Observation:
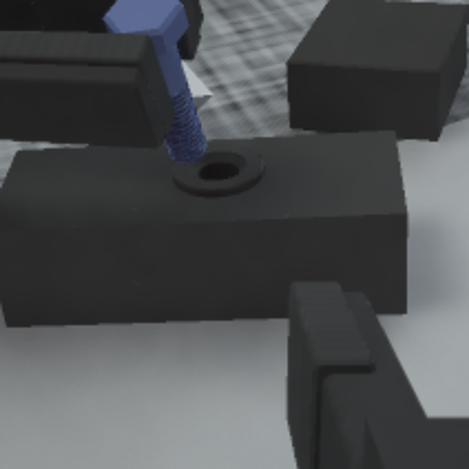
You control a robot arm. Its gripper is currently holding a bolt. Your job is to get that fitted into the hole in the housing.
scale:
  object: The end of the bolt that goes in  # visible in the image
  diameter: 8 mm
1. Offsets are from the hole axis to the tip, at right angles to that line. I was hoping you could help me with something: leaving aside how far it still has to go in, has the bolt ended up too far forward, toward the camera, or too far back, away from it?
forward
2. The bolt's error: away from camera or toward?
Toward the camera.
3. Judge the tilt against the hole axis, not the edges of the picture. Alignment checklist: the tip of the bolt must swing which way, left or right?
left
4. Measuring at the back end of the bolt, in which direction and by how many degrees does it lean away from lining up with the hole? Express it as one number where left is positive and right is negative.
+7°
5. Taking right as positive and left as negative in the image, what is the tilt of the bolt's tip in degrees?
7°
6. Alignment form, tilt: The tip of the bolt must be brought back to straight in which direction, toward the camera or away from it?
The tip must be brought back 19° toward the camera.
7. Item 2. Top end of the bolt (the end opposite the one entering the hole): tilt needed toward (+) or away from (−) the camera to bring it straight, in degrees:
-19°
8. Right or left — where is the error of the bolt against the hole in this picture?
Left
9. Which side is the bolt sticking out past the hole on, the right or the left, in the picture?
left
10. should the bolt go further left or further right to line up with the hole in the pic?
further right
